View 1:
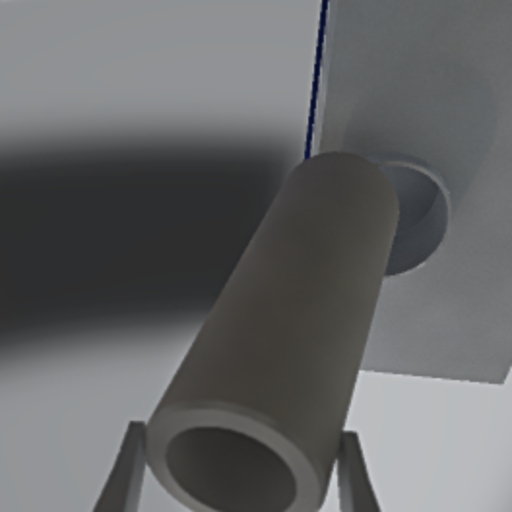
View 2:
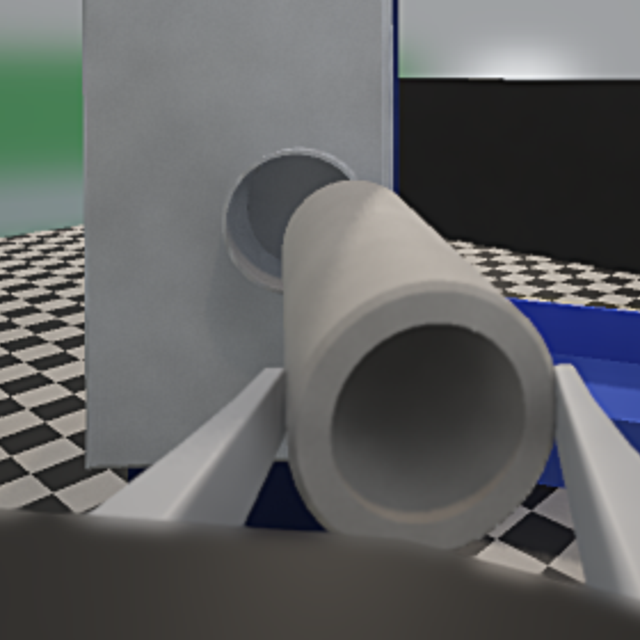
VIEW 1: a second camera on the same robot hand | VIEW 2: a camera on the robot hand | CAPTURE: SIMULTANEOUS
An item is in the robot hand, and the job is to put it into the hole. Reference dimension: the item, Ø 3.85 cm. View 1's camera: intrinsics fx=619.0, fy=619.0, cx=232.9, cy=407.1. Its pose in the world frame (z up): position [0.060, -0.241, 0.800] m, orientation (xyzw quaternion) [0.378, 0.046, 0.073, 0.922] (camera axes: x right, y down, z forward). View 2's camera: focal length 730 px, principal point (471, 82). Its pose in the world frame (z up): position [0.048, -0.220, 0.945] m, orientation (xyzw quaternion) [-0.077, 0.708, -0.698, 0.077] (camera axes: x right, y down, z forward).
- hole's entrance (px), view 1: (385, 224)
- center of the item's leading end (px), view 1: (336, 212)
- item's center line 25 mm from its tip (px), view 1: (320, 252)
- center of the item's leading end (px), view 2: (352, 247)
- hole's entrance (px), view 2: (295, 222)
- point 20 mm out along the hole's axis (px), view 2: (283, 238)
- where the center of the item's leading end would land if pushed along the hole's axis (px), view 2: (354, 242)
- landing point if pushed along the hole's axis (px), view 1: (336, 203)
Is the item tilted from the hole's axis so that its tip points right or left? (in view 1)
right
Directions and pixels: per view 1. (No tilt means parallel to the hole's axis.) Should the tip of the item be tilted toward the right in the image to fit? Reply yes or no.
no
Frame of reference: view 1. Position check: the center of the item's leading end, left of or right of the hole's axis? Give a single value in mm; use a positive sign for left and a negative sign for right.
15.0
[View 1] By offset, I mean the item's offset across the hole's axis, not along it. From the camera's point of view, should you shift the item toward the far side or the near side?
The far side
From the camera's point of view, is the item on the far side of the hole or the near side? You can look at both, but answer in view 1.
The near side
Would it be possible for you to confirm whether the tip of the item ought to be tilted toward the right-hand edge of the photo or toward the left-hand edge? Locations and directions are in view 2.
It ought to be tilted toward the right-hand edge.
